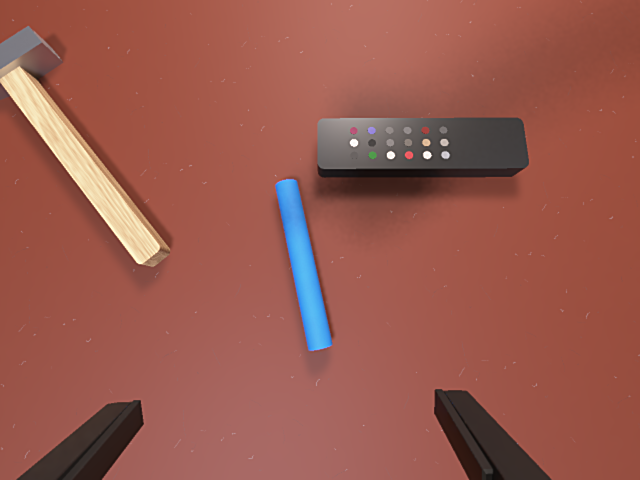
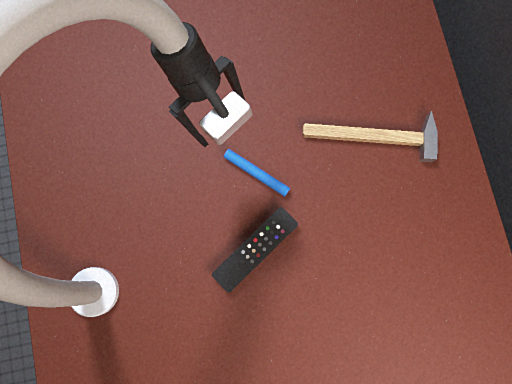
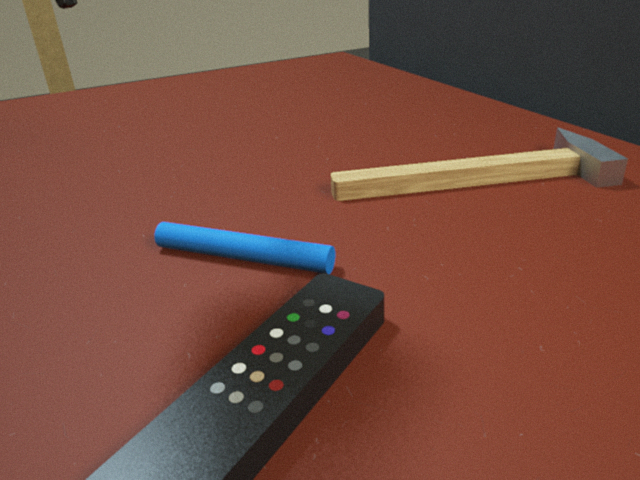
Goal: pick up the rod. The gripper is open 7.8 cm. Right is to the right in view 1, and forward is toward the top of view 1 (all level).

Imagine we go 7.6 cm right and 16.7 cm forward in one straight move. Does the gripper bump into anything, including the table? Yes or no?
No
